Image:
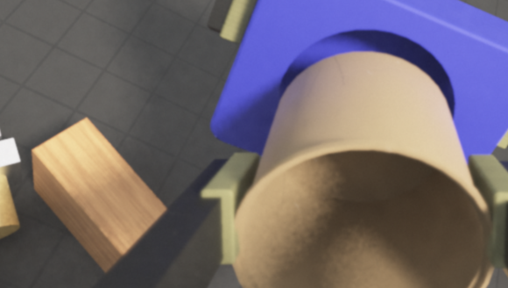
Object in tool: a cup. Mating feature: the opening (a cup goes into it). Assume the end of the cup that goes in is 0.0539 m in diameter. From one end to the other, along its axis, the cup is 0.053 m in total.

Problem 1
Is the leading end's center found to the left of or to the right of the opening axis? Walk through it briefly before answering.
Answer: Leading end at x=362, y=132, opening at x=365, y=109
Gap along the axis ≈ 8.1 mm
Pushed straight in, it lands at x=362, y=117
Its miss has a component of 2.7 px to the left
Scale that way ≈ 3.16 px/mm
Offset = 2.7 / 3.16 = 0.9 mm
Answer: left

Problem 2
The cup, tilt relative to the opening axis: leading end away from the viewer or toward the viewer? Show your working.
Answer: If it were straight, the cup would be seen about 36° from end-on
It's seen about 32° from end-on
Its rear end leans 36 - 32 = 4° toward the viewer, so its leading end points away from the viewer
Answer: away

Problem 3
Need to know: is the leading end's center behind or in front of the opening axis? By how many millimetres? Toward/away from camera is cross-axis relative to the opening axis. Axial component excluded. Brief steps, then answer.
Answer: Leading end at x=362, y=132, opening at x=365, y=109
Gap along the axis ≈ 8.1 mm
Pushed straight in, it lands at x=362, y=117
Its miss has a component of 7.3 px away from the viewer
Scale that way ≈ 2.63 px/mm
Offset = 7.3 / 2.63 = 2.8 mm
Answer: behind, 2.8 mm

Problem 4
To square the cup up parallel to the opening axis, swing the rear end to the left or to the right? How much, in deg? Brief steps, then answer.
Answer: Leading end at x=362, y=132
50 mm back along its center line: x=362, y=248
If it were straight, that would be at x=362, y=258
The difference has a component of 0.1 px to the right
At about 4.34 px/mm, that's 0.1 / 4.34 = 0.0 mm
Its rear end leans asin(0.0 / 50) = 0° that way
Answer: 0 degrees

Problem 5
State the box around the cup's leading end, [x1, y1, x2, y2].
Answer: [275, 51, 450, 202]

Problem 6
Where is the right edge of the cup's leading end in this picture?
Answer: x=451, y=132

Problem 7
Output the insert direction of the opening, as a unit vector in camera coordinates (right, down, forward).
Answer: [0.03, -0.51, 0.86]

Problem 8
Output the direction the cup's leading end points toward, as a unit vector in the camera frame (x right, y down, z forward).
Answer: [0.03, -0.45, 0.89]

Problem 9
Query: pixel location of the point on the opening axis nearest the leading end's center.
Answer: x=365, y=124
